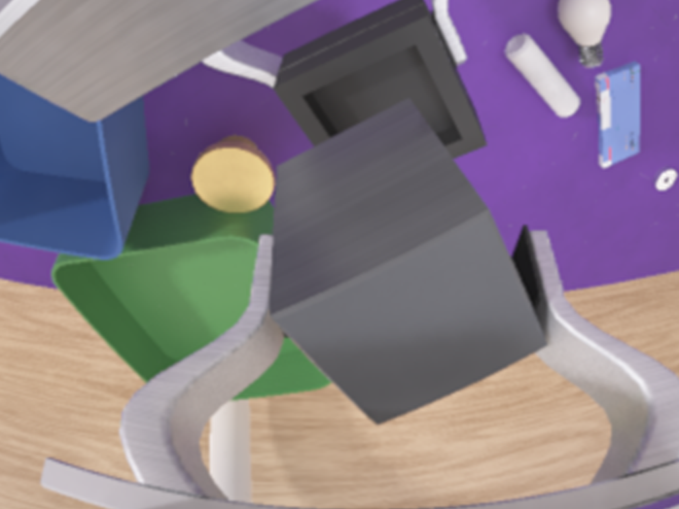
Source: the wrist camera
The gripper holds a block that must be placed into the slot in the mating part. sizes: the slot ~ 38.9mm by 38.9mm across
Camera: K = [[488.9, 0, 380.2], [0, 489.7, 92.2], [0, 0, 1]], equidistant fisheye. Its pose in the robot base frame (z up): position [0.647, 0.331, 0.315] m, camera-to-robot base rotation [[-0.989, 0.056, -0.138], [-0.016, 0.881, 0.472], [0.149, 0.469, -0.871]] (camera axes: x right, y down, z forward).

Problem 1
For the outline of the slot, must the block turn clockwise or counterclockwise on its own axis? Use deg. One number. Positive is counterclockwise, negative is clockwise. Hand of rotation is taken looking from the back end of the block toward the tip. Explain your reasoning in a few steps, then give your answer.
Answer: Across its tip, its midline runs from (315, 218) to (434, 156)
Matched to the slot, that would run from (316, 219) to (434, 155)
So it's rolled about 2° clockwise
So: 2
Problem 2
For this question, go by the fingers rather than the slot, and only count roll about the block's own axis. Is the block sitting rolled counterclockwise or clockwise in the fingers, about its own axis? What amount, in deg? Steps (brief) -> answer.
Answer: Across its tip, its midline runs from (315, 218) to (434, 156)
Square in the fingers, that would run from (306, 192) to (440, 183)
So it's rolled about 26° counterclockwise
So: 26° counterclockwise
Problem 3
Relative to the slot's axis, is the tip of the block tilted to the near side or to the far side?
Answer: Far side
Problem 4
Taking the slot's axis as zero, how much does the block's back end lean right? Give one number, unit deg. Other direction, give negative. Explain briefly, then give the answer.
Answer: Tip at (374, 188)
50 mm back along its center line: (416, 314)
If it were straight, that would be at (378, 355)
The difference has a component of 39.1 px right
At about 5.31 px/mm, that's 39.1 / 5.31 = 7.4 mm
Its back end leans asin(7.4 / 50) = 9° that way, so its tip points left
So: 9
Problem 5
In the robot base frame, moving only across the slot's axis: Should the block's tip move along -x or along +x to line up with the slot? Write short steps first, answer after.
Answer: Move right ≈ 3.8 mm, along [-0.99, -0.05, 0.13]
Move to the far side ≈ -1.0 mm, along [-0.05, 1.00, -0.05]
x: 3.8 × -0.99 + -1.0 × -0.05 = -3.7 mm
So: -x
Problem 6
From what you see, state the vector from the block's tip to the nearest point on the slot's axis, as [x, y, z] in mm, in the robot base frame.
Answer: [-3.7, -1.1, 0.5]
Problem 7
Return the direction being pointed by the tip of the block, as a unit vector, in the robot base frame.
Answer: [0.01, 0.19, -0.98]
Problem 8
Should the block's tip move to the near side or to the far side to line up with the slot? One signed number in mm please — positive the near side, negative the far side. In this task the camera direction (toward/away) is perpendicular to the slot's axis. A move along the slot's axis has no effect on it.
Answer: 1.0
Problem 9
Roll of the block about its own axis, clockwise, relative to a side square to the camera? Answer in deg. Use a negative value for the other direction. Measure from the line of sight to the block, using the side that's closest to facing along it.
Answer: -11
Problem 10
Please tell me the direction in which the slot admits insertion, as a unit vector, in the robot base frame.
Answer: [-0.12, -0.05, -0.99]
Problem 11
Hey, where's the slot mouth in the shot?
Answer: (385, 118)
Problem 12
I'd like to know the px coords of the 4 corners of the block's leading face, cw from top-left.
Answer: (281, 165), (406, 100), (459, 206), (346, 263)
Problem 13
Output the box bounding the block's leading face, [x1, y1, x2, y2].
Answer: [281, 100, 459, 263]
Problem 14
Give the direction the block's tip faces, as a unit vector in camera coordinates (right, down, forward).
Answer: [-0.16, -0.29, 0.94]
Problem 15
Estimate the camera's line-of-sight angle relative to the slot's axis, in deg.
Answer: 34
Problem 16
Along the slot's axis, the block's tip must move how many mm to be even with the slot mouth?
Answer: 31.5 mm
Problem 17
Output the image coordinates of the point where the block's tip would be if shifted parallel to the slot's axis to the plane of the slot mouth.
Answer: (373, 121)
